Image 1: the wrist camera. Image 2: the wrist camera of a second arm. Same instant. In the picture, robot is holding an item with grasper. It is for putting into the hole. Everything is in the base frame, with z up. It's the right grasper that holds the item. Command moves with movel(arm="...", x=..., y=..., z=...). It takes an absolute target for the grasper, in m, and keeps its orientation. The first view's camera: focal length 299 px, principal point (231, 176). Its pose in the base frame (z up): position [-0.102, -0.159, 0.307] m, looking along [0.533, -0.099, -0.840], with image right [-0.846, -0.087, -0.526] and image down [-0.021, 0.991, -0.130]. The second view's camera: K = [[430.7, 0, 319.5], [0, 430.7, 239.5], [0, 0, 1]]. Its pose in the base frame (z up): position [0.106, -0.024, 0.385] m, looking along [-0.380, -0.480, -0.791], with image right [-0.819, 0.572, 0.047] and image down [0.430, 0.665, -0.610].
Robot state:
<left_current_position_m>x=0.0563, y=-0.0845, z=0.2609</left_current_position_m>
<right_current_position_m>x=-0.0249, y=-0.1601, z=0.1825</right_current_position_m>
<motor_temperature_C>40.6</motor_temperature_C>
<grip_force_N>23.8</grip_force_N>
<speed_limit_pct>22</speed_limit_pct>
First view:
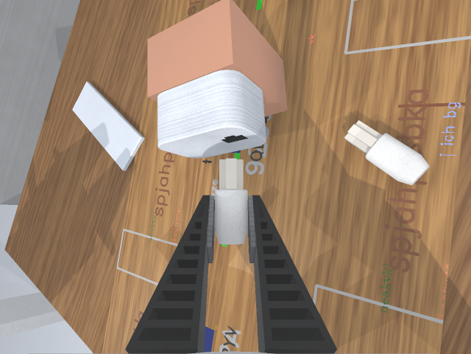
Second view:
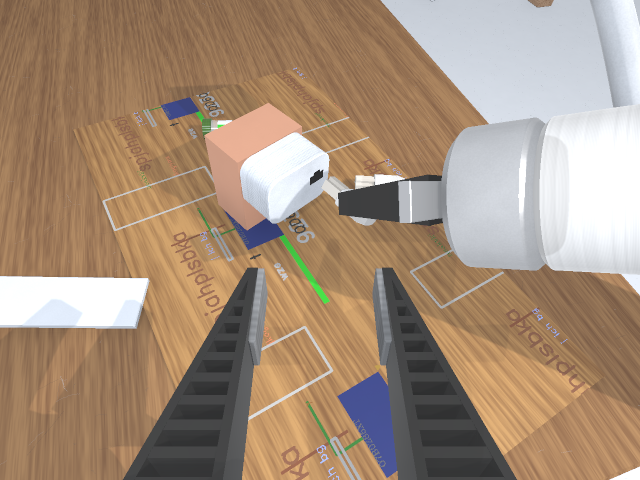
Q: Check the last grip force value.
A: 23.8 N

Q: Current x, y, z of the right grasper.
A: x=-0.0249, y=-0.1601, z=0.1825

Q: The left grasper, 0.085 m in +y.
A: movel(arm="left", x=0.0563, y=0.0005, z=0.2609)
